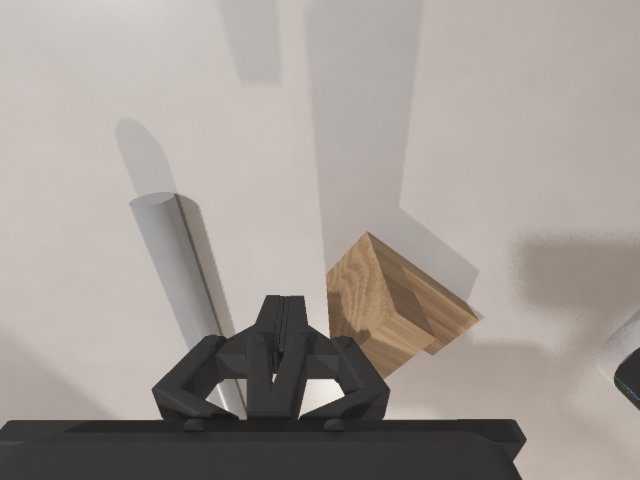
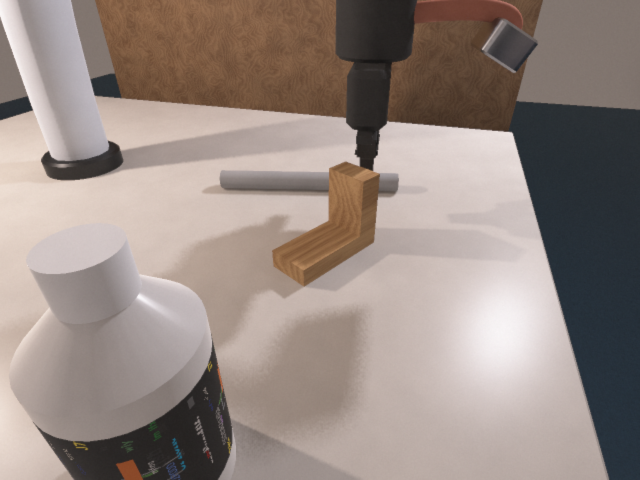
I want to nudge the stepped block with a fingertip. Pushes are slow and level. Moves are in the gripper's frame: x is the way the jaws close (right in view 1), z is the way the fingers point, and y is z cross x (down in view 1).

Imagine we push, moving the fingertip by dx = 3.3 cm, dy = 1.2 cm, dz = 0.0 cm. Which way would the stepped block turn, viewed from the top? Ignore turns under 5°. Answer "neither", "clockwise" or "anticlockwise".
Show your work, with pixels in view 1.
The push goes from [285, 306] to [359, 328].
In view 1, it goes mostly right.
The center of mass is at [390, 302]. Projected to the push's height, it's at [404, 340].
The push's line passes through the center of mass.
Pushing right, through the center of mass, slides it with almost no turn.
Answer: neither
